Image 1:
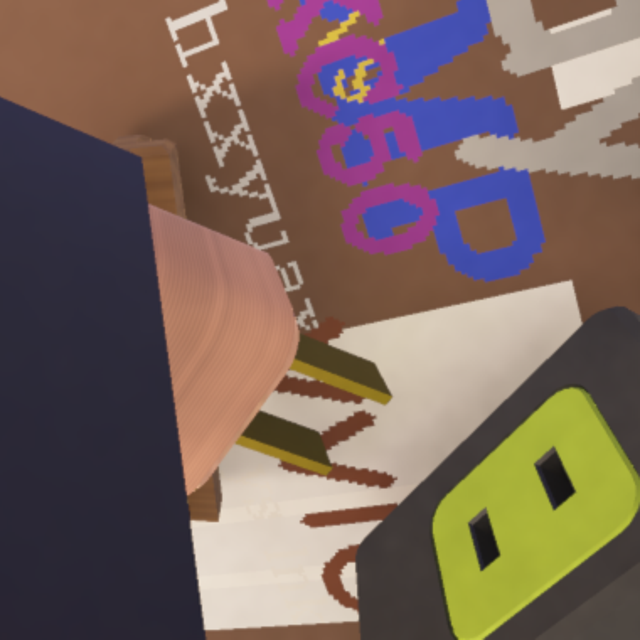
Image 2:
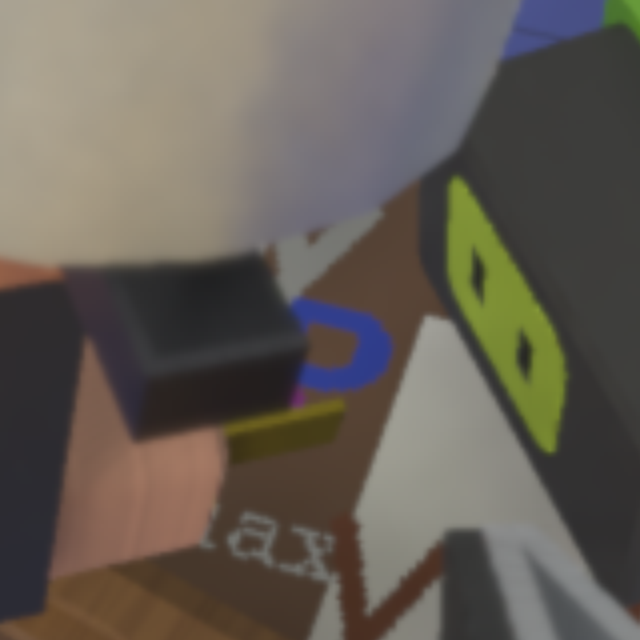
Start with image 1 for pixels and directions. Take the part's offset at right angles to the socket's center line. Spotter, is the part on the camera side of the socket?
Yes

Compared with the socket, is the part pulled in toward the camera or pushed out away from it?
Pulled in

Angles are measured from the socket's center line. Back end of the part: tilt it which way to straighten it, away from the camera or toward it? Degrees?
Away from the camera, 14°

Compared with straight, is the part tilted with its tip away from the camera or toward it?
It's tilted with its tip away from the camera.

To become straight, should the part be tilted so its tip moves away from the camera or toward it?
It should be tilted so its tip moves toward the camera.

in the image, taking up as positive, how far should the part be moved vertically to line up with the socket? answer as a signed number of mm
+0.8 mm

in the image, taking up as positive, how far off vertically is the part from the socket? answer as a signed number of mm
-0.8 mm

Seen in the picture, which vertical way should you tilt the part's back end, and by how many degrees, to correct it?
Up, 9°
